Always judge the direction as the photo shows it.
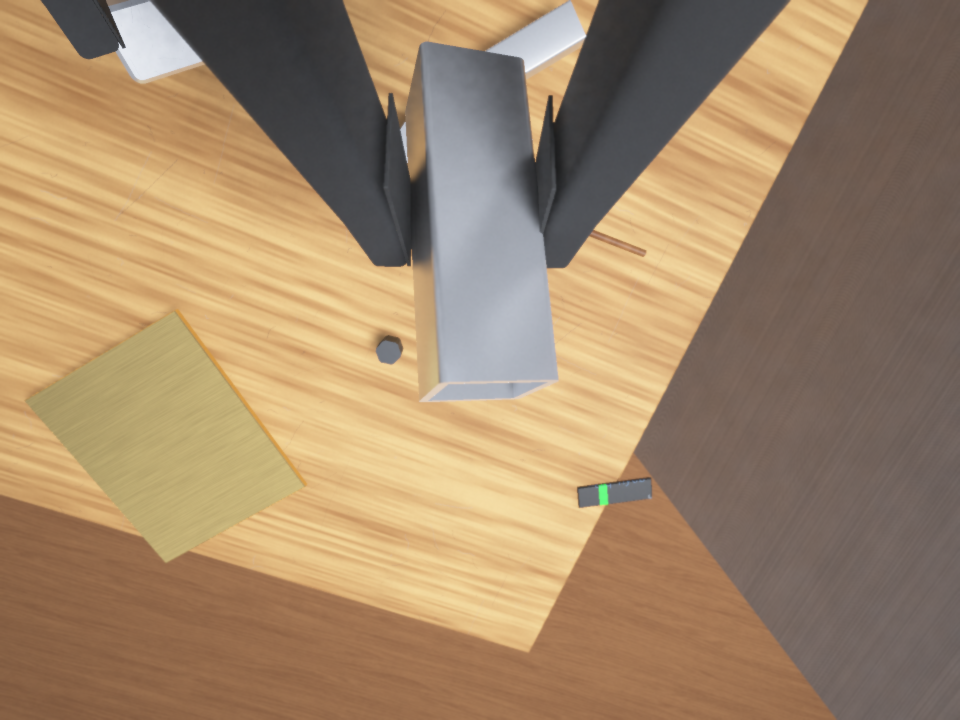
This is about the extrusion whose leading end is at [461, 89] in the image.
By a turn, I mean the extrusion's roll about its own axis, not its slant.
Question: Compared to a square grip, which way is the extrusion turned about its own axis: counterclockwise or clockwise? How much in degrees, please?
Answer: 16 degrees clockwise
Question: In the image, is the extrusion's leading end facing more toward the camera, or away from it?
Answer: Away
